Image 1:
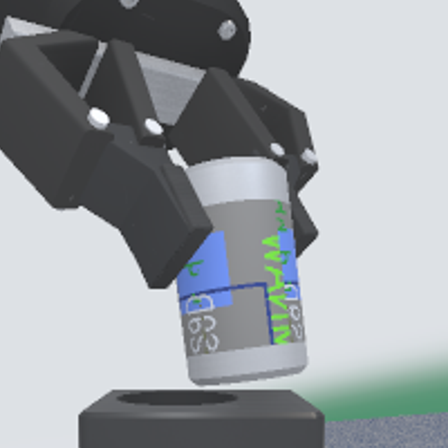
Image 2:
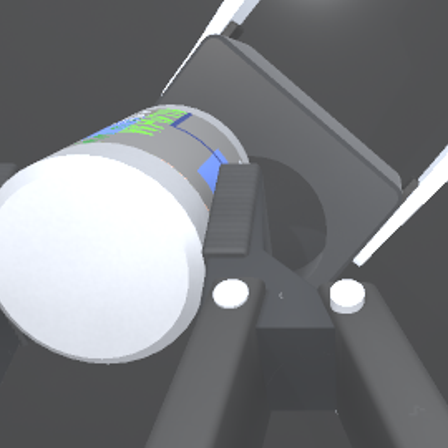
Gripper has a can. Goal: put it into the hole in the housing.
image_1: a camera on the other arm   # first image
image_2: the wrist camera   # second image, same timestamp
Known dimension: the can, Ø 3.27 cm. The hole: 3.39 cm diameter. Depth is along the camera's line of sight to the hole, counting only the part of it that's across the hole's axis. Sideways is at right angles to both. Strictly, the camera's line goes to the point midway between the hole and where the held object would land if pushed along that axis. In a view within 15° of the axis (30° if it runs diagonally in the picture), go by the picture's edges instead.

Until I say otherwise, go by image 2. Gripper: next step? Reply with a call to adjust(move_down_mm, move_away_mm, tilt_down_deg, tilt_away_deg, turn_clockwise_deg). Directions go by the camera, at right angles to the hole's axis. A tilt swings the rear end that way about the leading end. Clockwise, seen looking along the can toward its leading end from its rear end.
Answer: adjust(18.5, -6.4, -8, 0, 0)
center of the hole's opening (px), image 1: [177, 397]
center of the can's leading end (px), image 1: [249, 378]
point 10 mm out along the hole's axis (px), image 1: [177, 361]
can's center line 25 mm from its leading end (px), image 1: [237, 287]
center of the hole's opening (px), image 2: [254, 229]
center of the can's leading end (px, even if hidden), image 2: [180, 178]
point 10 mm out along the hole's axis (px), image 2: [244, 238]
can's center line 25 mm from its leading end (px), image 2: [147, 210]
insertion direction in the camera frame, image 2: [0.07, -0.22, 0.97]
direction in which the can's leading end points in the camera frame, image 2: [0.00, -0.34, 0.94]
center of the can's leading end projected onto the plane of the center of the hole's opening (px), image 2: [187, 175]
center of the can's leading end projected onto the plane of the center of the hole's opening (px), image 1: [248, 397]
